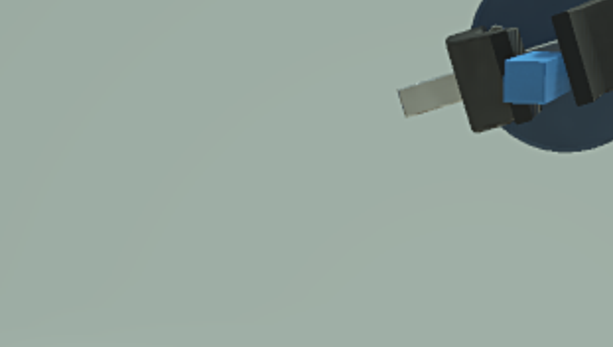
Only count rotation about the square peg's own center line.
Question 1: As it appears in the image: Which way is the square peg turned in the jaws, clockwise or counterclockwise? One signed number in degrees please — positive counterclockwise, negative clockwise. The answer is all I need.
-19
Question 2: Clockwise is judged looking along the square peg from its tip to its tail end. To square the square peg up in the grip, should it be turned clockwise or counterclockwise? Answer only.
counterclockwise
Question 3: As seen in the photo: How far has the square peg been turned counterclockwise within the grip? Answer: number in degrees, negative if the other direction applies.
-19
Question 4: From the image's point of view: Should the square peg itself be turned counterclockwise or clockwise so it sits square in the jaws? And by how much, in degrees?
counterclockwise, 19°
